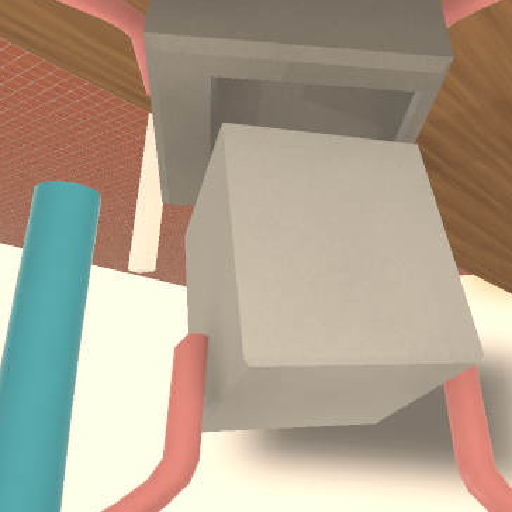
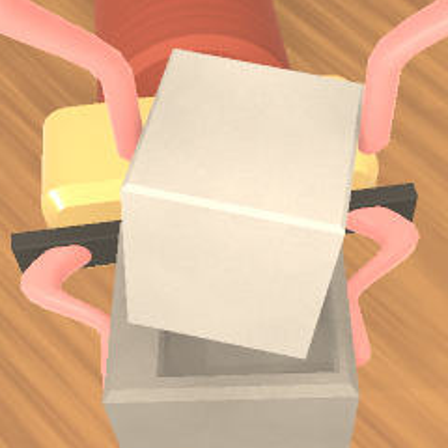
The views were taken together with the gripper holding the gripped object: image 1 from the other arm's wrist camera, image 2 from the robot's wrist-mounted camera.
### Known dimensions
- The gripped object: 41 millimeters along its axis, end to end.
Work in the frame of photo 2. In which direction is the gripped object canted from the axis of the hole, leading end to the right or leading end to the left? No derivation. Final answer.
left
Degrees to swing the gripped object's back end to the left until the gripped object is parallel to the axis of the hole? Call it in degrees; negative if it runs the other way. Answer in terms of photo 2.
7
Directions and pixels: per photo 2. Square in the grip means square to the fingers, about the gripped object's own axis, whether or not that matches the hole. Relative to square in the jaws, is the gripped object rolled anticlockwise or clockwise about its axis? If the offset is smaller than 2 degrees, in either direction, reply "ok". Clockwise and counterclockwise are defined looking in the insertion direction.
clockwise
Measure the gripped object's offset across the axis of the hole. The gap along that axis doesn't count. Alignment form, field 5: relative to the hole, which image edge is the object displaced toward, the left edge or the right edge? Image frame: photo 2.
Left edge
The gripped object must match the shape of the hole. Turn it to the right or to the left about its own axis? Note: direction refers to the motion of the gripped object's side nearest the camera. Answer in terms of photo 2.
right
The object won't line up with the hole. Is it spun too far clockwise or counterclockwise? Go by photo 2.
It's spun 11° too far clockwise.
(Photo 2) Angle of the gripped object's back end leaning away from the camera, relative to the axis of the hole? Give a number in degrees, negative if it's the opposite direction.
-1
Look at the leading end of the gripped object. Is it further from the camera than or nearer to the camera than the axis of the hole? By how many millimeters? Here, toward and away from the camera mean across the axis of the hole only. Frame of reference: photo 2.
0 mm
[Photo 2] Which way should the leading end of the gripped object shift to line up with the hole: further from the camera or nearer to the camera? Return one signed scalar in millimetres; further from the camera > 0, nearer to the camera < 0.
0
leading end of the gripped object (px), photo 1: [291, 190]
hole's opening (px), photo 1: [303, 152]
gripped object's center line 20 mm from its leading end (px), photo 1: [306, 283]
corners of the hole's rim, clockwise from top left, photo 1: [216, 80], [415, 95], [369, 207], [214, 197]
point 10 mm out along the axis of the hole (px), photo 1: [304, 192]
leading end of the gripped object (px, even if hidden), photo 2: [232, 272]
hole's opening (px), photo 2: [246, 299]
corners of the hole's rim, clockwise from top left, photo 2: [168, 239], [321, 233], [334, 368], [161, 373]
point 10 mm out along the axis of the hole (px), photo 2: [244, 272]
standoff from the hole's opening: 10 mm
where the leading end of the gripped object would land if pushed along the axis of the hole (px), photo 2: [234, 298]
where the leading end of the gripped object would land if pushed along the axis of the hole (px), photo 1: [291, 151]
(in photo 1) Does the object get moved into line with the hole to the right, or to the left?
right
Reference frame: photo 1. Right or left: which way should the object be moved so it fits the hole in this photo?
right
